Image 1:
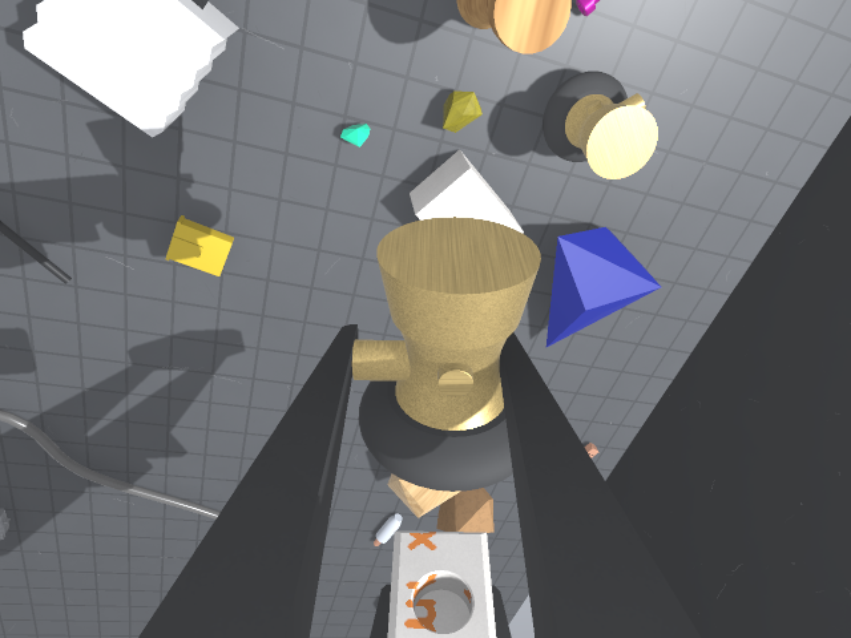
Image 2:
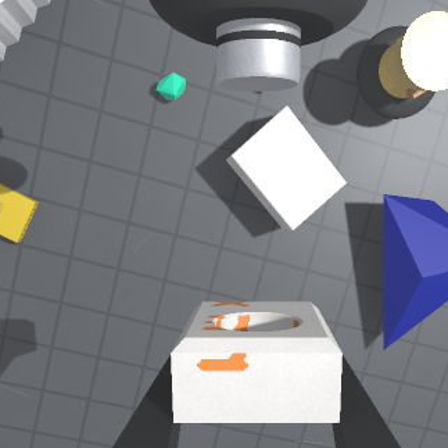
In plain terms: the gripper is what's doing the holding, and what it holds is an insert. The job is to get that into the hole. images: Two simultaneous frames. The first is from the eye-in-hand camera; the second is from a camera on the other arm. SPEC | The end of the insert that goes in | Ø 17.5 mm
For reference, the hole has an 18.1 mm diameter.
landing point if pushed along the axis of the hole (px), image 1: (442, 561)
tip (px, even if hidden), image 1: (447, 459)
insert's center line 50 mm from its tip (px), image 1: (455, 303)
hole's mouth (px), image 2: (257, 321)
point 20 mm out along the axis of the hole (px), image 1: (444, 563)
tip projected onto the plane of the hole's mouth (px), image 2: (258, 309)
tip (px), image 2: (258, 84)

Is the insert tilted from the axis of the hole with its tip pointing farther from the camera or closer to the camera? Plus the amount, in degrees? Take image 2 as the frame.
0°

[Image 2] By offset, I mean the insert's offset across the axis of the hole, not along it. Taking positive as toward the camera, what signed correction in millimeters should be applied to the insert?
+12.5 mm

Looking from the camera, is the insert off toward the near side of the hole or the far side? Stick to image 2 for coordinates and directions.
Far side
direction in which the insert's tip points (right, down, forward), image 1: [-0.01, 0.82, 0.57]
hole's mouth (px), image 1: (442, 600)
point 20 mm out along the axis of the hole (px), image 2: (257, 224)
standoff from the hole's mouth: 48.5 mm
